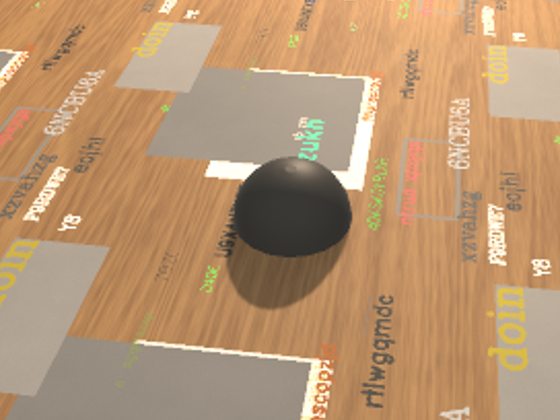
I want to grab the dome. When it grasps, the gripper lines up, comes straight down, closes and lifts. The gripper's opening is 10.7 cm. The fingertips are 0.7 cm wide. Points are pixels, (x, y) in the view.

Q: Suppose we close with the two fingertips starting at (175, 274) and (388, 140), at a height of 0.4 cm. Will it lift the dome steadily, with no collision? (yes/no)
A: yes
